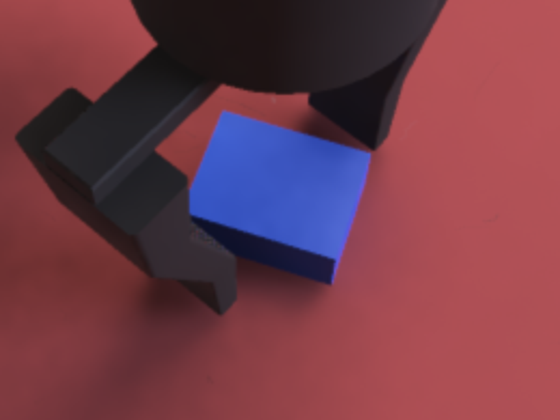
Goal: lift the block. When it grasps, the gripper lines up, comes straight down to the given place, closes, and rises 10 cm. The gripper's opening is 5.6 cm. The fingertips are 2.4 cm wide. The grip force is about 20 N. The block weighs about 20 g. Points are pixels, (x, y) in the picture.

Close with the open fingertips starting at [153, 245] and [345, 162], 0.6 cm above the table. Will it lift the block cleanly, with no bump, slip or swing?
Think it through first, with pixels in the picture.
Way in: a finger hits the block at [365, 170].
Answer: No
